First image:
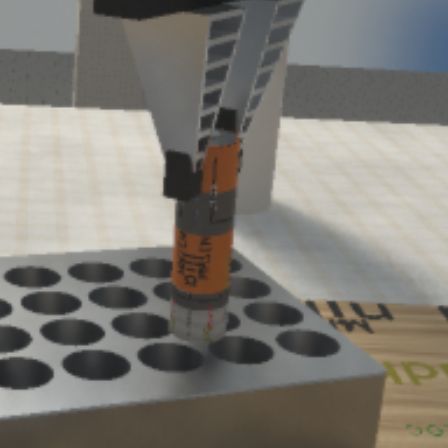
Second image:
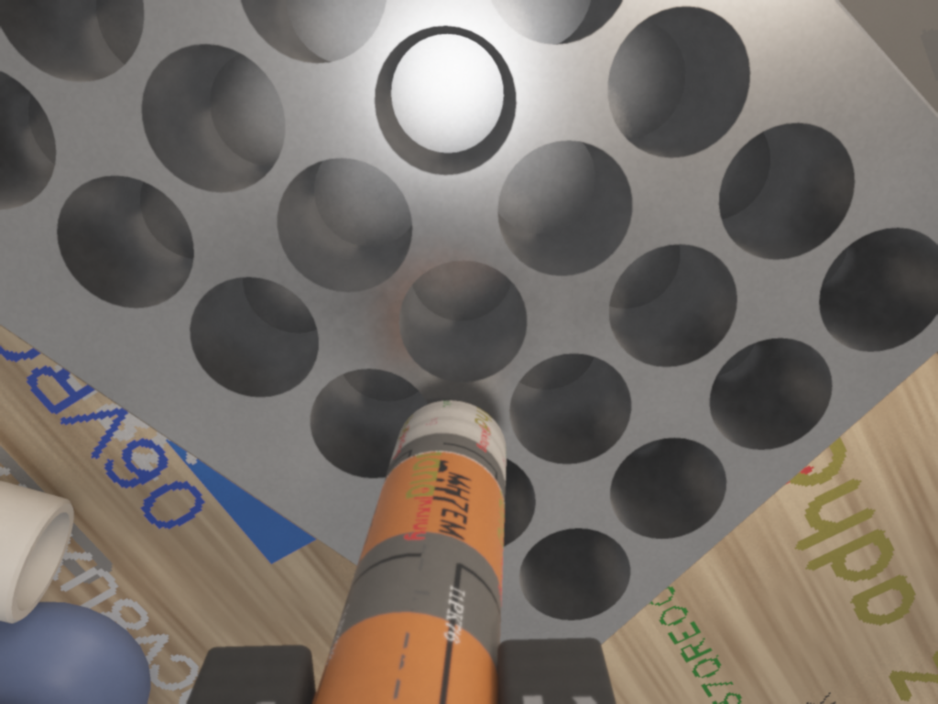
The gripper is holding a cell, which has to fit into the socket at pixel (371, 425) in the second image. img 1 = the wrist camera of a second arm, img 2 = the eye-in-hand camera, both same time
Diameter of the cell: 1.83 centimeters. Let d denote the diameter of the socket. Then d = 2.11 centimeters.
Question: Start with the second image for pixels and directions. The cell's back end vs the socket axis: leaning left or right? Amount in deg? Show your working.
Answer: Tip at (451, 449)
50 mm back along its center line: (412, 678)
If it were straight, that would be at (450, 676)
The difference has a component of 37.8 px left
At about 9.48 px/mm, that's 37.8 / 9.48 = 4.0 mm
Its back end leans asin(4.0 / 50) = 5° that way, so its tip points right
Final answer: Left, 5°

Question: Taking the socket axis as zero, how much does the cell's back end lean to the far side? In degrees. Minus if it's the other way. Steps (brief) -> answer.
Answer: Tip at (451, 449)
50 mm back along its center line: (412, 678)
If it were straight, that would be at (450, 676)
The difference has a component of 6.3 px to the far side
At about 7.44 px/mm, that's 6.3 / 7.44 = 0.8 mm
Its back end leans asin(0.8 / 50) = 1° that way, so its tip points to the near side
Final answer: +1

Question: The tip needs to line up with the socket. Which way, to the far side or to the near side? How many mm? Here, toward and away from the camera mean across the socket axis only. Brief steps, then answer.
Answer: The second image: tip at (451, 449), socket at (371, 425)
The first image: tip at (197, 330), socket at (170, 357)
Let g be the gap along the axis, d the offset away from the second image's camera, and s the offset to the right in the second image
s ≈ 14.0 mm
In the second image it looks 1.1 mm out along the axis: 0.46 g + 0.88 d - 0.11 s = 1.1
In the first image it looks 9.3 mm out along the axis: 0.9 g - 0.23 d + 0.36 s = 9.3
Solving: g = 4.9 mm, d = 0.5 mm
Final answer: Near side, 0.5 mm

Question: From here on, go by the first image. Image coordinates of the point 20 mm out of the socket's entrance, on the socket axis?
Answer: (175, 297)

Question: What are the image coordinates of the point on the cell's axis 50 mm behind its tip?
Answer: (206, 183)

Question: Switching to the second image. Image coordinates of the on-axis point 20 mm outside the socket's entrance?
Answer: (357, 485)

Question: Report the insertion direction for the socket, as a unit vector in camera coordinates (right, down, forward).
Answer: [-0.02, -0.36, 0.93]

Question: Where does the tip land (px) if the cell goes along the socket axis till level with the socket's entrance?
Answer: (451, 436)

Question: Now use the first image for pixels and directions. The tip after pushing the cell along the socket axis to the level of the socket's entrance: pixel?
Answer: (196, 343)

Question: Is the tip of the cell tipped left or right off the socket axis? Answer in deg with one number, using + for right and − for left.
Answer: +2

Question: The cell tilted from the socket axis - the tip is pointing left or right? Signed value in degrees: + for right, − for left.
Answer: +2
